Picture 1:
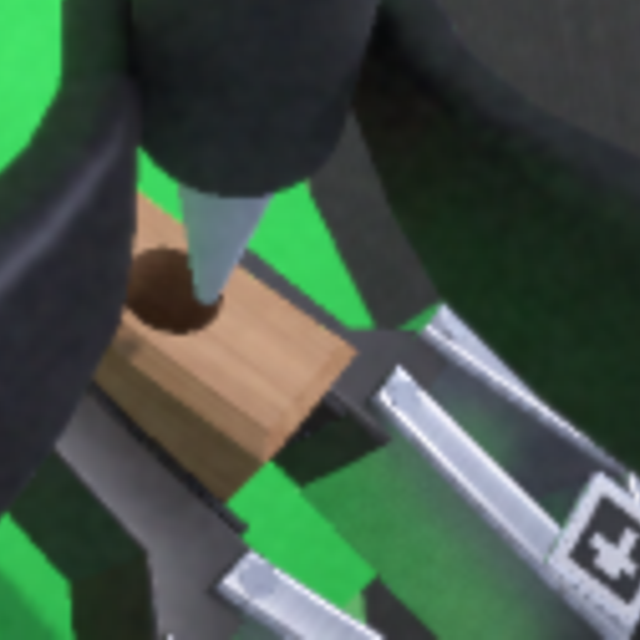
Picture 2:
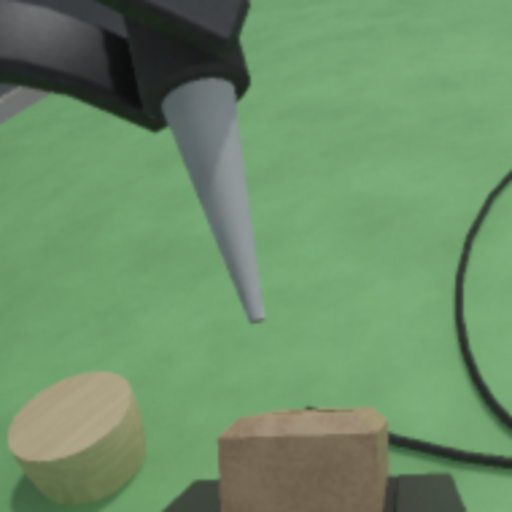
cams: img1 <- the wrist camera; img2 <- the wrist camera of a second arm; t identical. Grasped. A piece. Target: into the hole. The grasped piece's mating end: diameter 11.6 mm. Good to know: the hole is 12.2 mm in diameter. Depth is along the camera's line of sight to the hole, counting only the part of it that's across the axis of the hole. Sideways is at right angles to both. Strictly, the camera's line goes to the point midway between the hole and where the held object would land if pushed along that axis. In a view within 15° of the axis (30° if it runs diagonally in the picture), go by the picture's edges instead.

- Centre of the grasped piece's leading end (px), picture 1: (207, 294)
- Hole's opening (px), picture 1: (171, 290)
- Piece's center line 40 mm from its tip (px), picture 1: (239, 97)
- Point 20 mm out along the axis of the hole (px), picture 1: (230, 196)
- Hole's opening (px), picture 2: (312, 411)
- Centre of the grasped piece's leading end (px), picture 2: (257, 321)
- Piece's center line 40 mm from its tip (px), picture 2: (195, 86)
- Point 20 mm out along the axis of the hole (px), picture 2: (308, 277)
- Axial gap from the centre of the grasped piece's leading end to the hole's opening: 13 mm
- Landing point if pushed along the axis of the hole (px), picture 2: (260, 414)
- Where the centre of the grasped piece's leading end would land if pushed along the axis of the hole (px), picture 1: (167, 351)
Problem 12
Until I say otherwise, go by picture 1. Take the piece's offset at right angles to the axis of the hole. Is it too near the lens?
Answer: Yes
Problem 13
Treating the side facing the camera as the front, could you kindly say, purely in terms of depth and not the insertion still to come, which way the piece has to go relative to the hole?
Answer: Toward the back
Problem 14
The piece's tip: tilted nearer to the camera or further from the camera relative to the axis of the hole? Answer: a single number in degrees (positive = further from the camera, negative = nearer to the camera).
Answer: 14
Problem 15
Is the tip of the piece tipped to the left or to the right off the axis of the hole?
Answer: Right
